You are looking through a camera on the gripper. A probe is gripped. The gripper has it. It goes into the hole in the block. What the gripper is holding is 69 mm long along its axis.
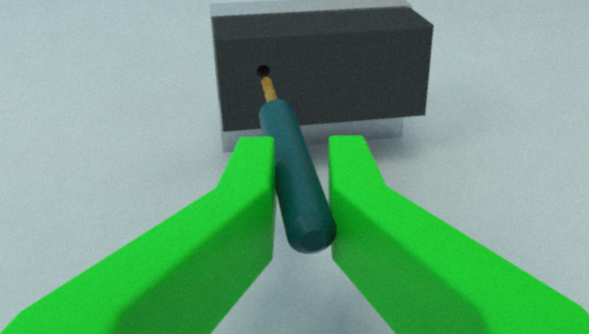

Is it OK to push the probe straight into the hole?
Yes. It's lined up and straight, so slide it straight in.
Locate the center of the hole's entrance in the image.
(263, 71)
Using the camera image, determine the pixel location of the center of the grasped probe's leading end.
(264, 77)
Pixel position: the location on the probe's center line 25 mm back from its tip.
(277, 117)
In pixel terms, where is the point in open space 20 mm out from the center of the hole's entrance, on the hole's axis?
(272, 101)
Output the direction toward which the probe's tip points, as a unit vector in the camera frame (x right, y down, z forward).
[-0.16, -0.46, 0.87]
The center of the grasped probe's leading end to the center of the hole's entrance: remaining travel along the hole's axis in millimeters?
5.0 mm
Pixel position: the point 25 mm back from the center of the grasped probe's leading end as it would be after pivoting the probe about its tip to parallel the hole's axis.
(277, 117)
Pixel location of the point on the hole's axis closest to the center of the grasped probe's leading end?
(265, 78)
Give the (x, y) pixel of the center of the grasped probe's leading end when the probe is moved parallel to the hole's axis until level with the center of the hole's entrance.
(262, 70)
